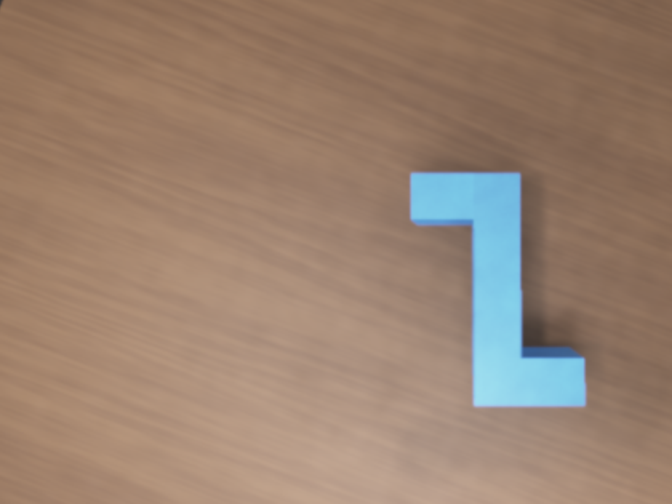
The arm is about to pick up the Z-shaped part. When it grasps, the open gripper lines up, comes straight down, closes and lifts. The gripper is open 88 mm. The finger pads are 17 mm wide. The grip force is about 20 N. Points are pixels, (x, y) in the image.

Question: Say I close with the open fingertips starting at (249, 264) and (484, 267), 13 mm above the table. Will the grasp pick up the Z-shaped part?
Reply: No.
